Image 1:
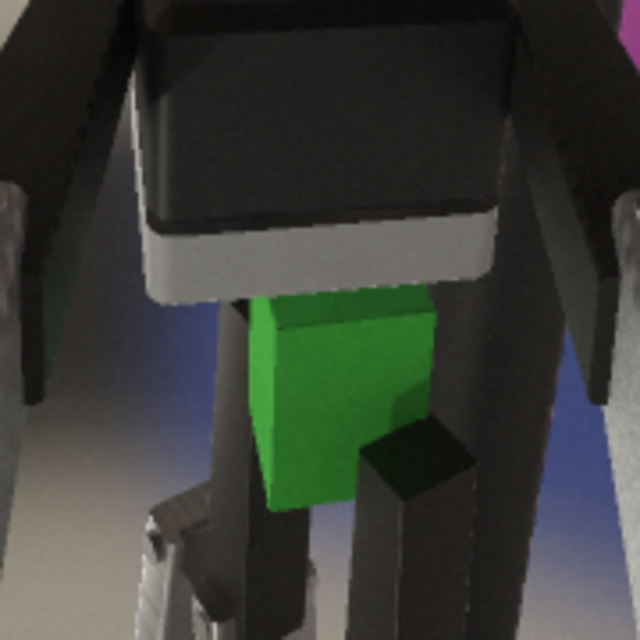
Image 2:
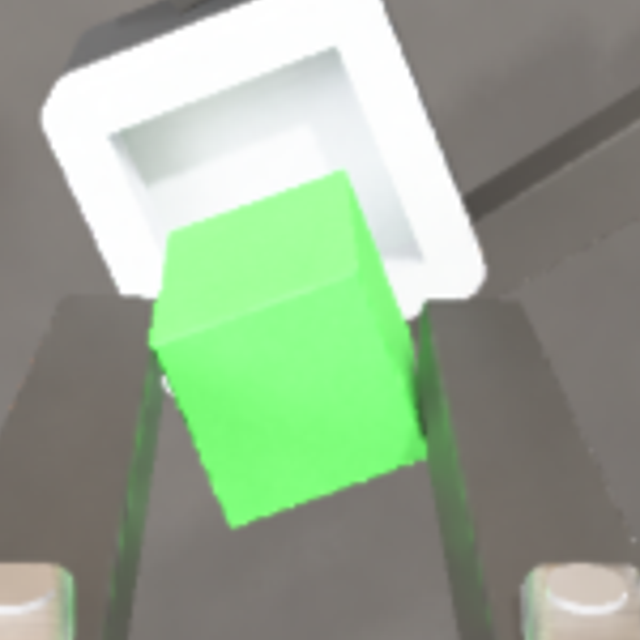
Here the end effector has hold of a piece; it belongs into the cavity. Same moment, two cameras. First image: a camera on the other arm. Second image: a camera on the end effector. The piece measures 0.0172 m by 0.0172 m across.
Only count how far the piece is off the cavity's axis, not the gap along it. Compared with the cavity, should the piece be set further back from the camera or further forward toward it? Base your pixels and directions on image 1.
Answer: Further forward

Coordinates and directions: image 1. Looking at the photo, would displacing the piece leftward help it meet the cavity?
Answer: Yes
